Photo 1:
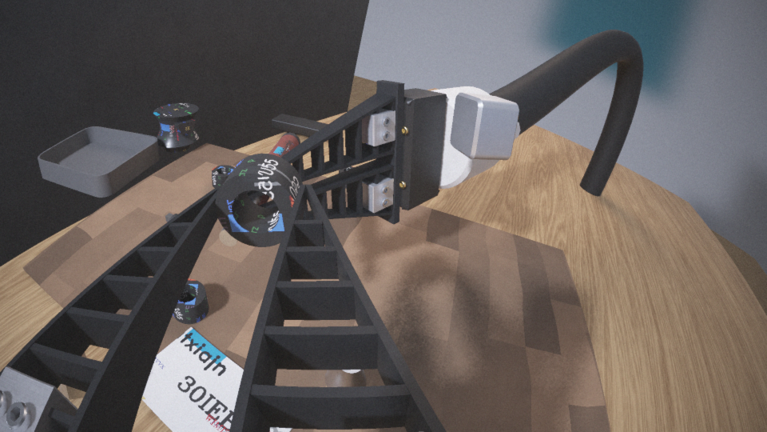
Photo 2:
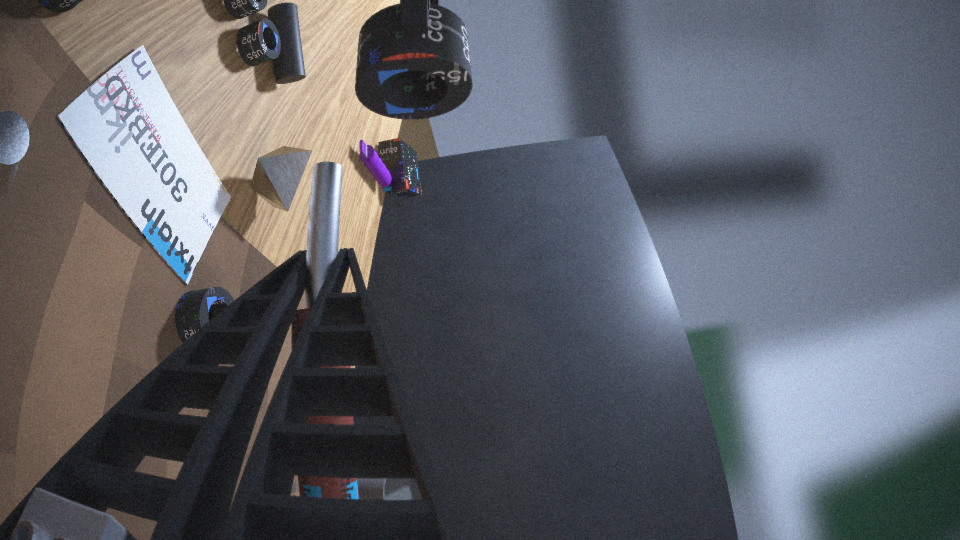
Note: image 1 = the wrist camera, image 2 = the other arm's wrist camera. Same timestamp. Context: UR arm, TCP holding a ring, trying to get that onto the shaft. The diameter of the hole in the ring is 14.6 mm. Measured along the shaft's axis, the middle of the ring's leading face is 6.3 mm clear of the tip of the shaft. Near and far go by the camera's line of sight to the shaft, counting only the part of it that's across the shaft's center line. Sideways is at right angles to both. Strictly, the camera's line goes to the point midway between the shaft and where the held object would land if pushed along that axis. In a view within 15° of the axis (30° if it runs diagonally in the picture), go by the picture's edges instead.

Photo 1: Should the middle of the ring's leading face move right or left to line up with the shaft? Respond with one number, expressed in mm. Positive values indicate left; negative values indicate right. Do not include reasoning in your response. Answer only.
+2.5
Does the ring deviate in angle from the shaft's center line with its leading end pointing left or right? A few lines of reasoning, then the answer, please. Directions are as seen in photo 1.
Leading end at (266, 188)
10 mm back along its center line: (259, 204)
If it were straight, that would be at (257, 203)
The difference has a component of 1.8 px right
At about 3.27 px/mm, that's 1.8 / 3.27 = 0.6 mm
Its tail end leans asin(0.6 / 10) = 3° that way, so its leading end points left
=> Left
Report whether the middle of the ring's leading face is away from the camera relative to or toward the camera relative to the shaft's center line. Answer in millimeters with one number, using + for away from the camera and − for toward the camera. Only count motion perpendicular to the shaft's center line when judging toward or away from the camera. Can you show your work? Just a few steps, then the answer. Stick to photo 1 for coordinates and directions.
Photo 1: leading end at (266, 188), shaft at (228, 238)
Photo 2: leading end at (413, 90), shaft at (327, 168)
Let g be the gap along the axis, d the offset away from photo 1's camera, and s the offset to the right in photo 1
s ≈ 2.5 mm
In photo 1 it looks -20.2 mm out along the axis: 0.66 g + 0.75 d - 0.01 s = -20.2
In photo 2 it looks 18.1 mm out along the axis: 0.89 g - 0.37 d + 0.25 s = 18.1
Solving: g = 6.2 mm, d = -32.3 mm
=> -32.3
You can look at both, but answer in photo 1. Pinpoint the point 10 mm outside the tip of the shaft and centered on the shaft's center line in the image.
(219, 253)
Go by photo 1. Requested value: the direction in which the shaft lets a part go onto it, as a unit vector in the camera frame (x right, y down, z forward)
[-0.03, -0.51, 0.86]
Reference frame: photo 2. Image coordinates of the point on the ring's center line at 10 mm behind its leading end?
(413, 55)
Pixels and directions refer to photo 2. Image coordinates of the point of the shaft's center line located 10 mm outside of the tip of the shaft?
(331, 135)
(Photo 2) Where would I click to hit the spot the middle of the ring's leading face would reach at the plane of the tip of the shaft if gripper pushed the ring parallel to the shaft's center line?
(413, 114)
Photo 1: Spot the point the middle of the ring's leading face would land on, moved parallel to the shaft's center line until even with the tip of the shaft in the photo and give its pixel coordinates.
(271, 180)
